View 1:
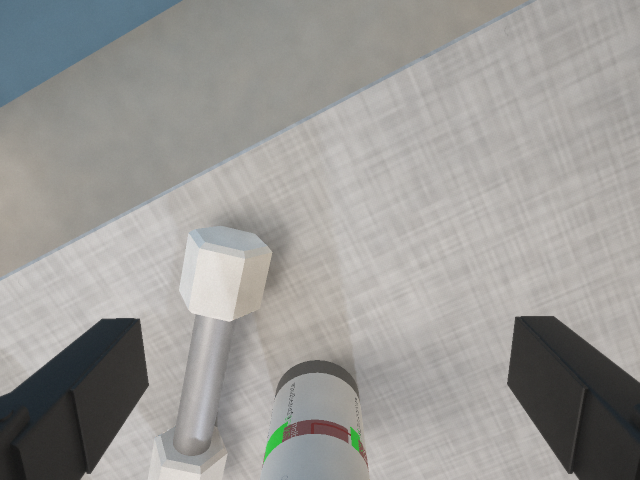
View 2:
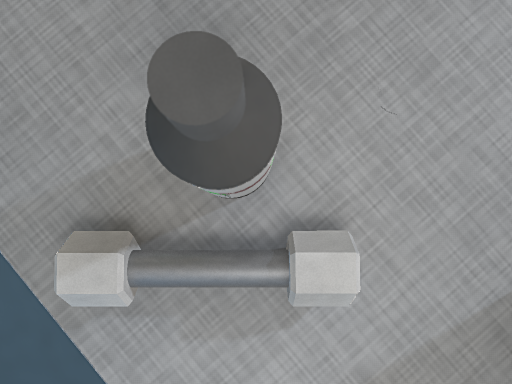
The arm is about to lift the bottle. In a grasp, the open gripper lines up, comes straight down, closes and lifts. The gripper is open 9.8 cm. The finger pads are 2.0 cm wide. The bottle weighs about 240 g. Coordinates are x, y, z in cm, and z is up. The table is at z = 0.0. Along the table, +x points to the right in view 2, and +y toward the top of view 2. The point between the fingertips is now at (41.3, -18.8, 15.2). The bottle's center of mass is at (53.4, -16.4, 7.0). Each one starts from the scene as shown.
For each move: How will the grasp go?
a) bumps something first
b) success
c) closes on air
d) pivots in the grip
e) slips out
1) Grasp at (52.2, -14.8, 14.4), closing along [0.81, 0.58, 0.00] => e
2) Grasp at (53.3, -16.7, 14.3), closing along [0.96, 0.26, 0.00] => b
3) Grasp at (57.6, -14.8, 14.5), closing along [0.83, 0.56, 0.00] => a
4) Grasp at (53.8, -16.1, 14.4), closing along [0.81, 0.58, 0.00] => b
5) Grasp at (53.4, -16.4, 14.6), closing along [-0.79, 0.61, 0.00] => b
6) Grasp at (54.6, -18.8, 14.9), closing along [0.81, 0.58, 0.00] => c
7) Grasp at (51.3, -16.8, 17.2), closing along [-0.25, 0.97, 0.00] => c
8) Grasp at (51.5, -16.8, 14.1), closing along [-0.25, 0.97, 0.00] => e
